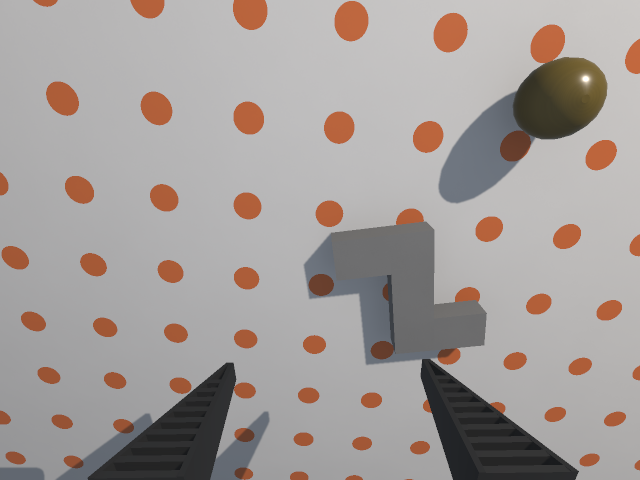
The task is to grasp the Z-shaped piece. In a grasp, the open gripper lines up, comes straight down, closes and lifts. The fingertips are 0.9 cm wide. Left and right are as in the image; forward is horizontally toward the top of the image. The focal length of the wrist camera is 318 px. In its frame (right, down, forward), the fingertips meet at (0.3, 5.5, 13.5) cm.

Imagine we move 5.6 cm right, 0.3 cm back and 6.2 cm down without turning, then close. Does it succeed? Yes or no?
Yes
